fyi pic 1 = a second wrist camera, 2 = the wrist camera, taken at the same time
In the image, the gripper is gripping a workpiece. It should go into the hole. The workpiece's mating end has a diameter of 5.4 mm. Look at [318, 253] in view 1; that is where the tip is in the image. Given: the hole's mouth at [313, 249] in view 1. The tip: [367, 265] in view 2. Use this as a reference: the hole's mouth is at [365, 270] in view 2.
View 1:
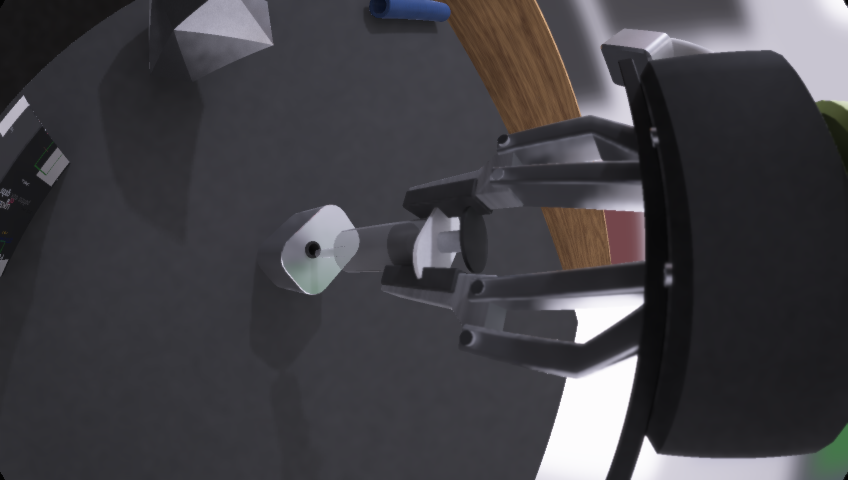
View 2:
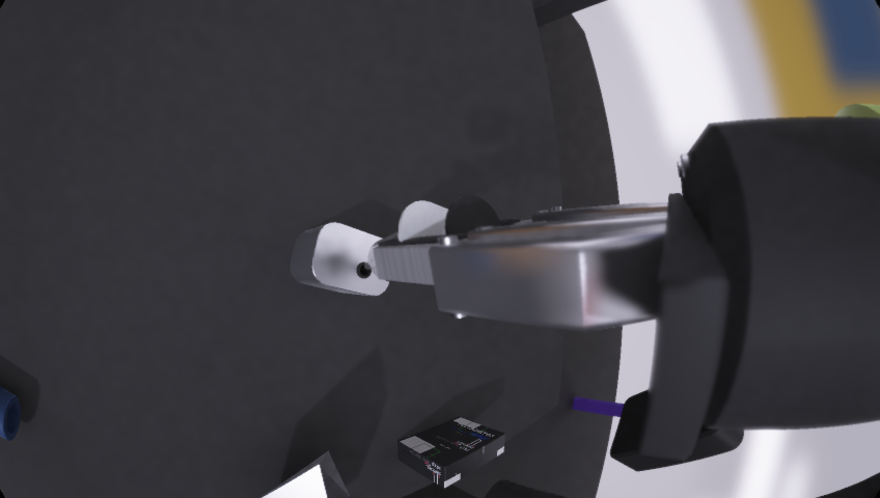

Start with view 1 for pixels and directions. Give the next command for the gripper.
Swing the workpiece's back end 2° down in the image and 9° closer to the camera, pivoting on its tip. Move the workpiece 2 mm up in the image and 2 mm closer to the camera. Then push it straight in.

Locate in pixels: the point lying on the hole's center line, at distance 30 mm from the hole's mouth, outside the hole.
[344, 248]

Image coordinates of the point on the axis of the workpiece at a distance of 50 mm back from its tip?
[388, 247]

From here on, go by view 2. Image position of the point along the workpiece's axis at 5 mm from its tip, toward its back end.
[371, 264]

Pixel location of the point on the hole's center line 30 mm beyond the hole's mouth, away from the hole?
[395, 269]

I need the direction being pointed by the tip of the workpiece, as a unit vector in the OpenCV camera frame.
[-0.59, 0.17, 0.79]

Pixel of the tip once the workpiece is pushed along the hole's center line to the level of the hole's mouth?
[366, 265]

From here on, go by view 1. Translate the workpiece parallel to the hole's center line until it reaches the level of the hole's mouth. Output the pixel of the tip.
[316, 253]

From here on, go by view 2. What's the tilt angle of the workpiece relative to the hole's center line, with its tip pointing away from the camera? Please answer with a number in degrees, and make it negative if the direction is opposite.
7
